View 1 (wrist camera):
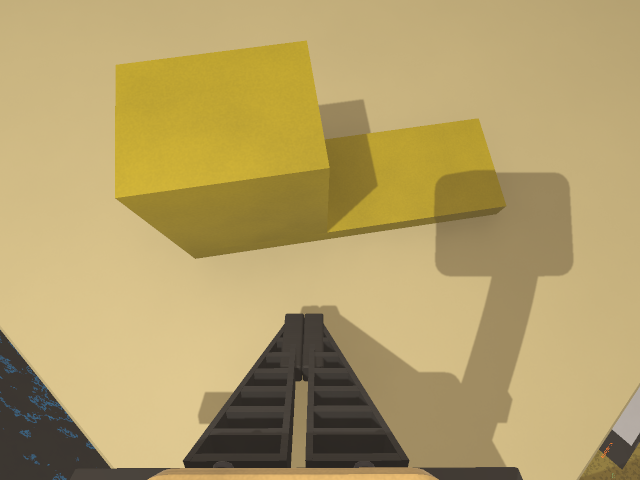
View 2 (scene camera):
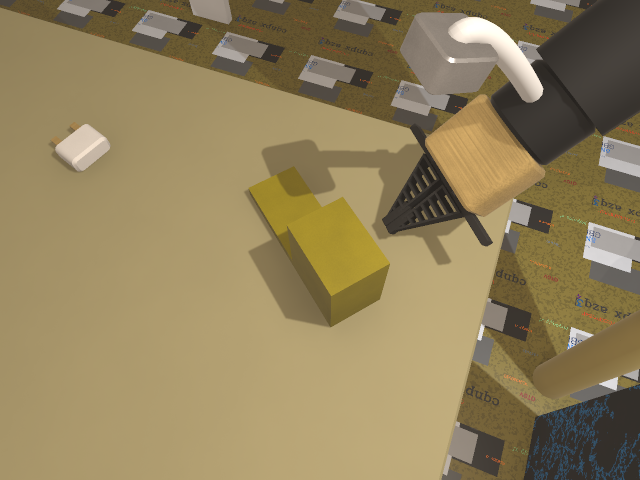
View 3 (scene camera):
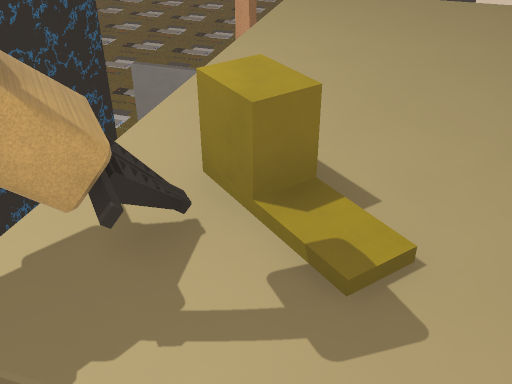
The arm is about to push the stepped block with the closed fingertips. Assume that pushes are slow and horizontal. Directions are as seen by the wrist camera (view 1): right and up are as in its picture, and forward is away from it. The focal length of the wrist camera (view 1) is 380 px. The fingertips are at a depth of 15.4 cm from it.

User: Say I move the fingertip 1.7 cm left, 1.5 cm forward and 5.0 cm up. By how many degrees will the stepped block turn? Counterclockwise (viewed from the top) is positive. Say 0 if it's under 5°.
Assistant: -10

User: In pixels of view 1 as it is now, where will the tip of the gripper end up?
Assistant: (266, 201)

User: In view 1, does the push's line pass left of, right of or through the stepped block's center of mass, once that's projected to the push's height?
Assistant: Left of it

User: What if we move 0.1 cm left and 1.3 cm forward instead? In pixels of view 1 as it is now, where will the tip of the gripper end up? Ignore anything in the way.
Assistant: (303, 314)

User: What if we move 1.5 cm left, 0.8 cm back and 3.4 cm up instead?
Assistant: (264, 235)

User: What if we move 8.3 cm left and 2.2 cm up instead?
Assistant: (100, 266)
